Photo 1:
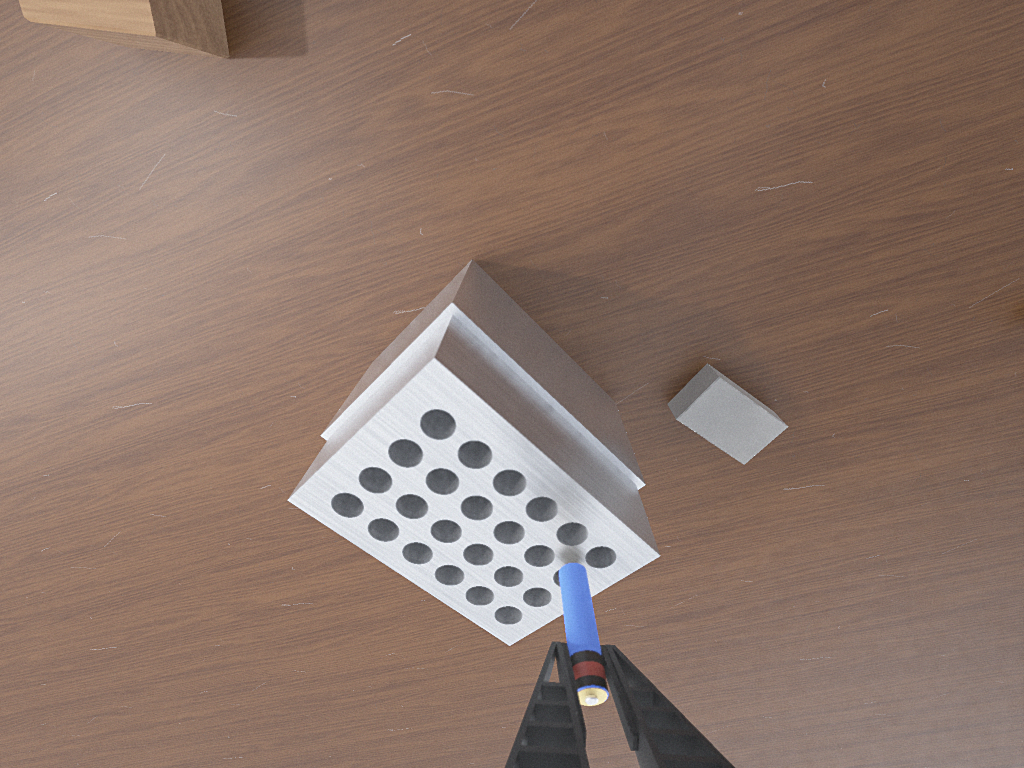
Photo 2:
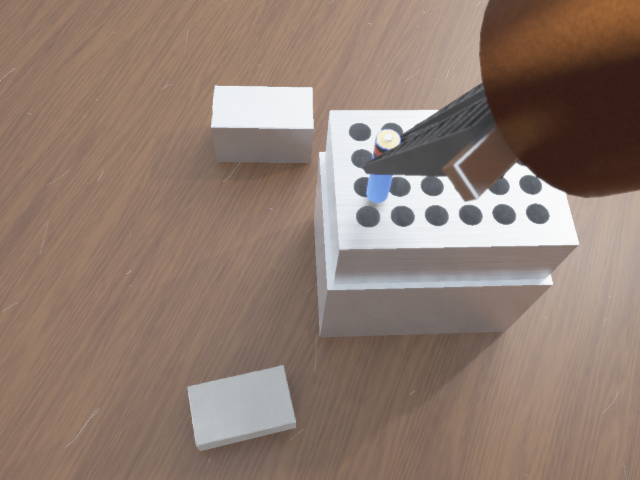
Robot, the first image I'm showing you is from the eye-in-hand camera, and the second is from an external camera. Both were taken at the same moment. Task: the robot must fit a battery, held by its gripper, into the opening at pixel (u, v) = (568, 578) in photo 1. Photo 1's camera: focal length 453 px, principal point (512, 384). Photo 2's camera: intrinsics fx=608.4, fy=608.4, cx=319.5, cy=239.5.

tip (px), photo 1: (572, 571)
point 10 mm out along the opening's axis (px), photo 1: (570, 600)
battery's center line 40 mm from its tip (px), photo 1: (589, 682)
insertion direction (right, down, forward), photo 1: [0.02, -0.46, 0.89]
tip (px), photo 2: (377, 193)
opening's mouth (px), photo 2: (365, 187)
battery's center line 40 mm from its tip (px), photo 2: (387, 144)
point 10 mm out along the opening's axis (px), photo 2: (367, 175)
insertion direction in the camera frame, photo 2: [-0.05, 0.45, 0.89]
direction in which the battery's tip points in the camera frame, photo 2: [-0.02, 0.45, 0.89]
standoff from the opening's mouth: 0.003 m
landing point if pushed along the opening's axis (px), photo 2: (376, 197)
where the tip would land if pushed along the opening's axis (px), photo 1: (571, 564)
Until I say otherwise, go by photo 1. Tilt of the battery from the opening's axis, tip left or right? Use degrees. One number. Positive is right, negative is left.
-1.4
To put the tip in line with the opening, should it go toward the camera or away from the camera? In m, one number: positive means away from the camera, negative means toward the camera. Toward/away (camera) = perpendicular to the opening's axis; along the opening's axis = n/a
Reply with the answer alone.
0.008
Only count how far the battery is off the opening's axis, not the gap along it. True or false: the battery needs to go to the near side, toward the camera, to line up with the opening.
False
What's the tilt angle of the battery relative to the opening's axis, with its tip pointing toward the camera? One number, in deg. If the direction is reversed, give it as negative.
1.4
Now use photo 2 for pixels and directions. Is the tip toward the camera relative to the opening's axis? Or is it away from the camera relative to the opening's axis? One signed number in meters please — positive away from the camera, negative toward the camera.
-0.004
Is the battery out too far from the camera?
No
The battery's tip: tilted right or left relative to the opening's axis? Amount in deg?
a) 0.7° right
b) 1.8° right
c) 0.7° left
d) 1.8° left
b
